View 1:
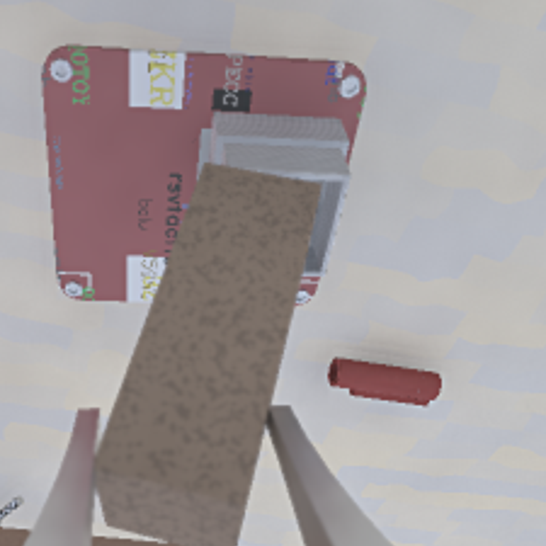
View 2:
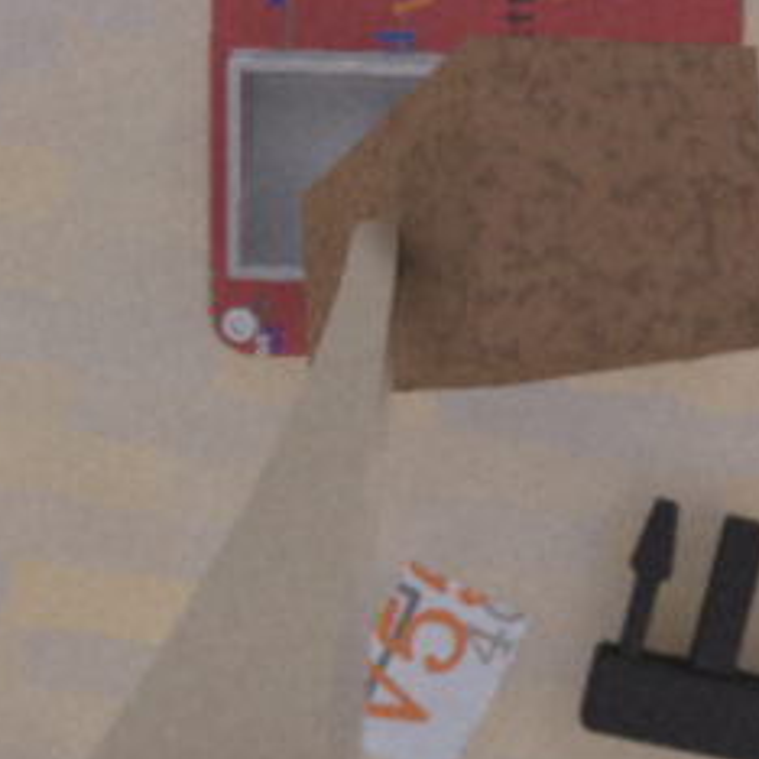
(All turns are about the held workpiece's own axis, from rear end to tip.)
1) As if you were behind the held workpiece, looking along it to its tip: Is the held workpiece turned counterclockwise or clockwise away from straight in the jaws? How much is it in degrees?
Counterclockwise, 2 degrees
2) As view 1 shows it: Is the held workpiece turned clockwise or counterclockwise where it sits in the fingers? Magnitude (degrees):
Counterclockwise, 2 degrees
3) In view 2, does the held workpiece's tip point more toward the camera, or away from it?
Away
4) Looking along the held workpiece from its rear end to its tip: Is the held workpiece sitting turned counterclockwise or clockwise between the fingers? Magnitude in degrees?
Counterclockwise, 2 degrees
